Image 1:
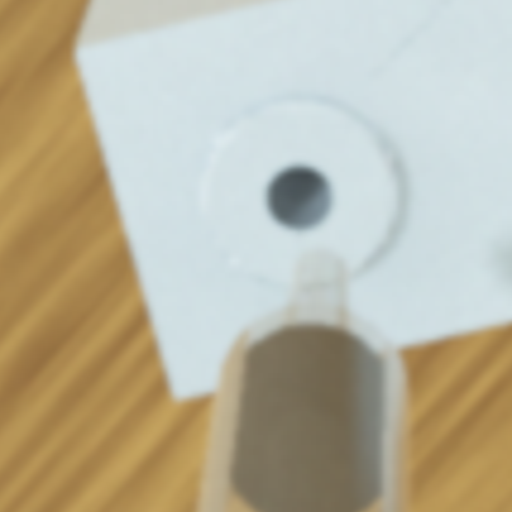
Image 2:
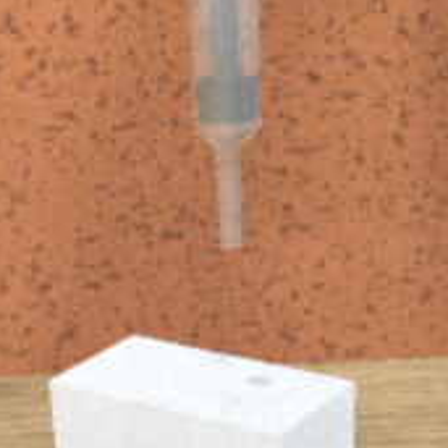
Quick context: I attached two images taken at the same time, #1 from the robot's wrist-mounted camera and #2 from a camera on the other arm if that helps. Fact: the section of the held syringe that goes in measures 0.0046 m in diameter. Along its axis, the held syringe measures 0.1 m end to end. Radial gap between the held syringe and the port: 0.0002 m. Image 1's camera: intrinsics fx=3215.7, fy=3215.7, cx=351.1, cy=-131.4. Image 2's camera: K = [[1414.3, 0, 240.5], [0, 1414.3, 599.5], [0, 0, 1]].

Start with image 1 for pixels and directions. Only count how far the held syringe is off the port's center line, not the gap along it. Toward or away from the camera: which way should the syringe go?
Away from the camera
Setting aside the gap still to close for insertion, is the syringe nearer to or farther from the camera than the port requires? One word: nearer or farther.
nearer
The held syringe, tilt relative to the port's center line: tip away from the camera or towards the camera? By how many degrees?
away, 1.0°
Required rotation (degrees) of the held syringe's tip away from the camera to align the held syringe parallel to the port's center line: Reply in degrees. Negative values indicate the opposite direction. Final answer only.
-1.0
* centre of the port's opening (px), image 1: [299, 198]
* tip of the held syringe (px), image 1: [320, 274]
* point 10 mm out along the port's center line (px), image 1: [296, 245]
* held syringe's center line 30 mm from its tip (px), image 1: [307, 455]
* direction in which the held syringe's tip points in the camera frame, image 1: [0.01, -0.21, 0.98]
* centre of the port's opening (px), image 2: [258, 381]
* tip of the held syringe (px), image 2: [231, 246]
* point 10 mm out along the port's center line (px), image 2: [257, 331]
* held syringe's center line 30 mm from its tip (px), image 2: [225, 71]
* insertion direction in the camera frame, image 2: [0.02, 0.86, 0.52]
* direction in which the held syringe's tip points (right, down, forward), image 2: [0.03, 0.85, 0.53]
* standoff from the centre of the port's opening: 26.7 mm
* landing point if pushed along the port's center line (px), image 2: [235, 384]
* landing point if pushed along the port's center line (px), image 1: [326, 144]
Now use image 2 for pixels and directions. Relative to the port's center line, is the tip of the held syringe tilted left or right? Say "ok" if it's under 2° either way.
ok
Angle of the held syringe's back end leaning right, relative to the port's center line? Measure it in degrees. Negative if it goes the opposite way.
-0.5
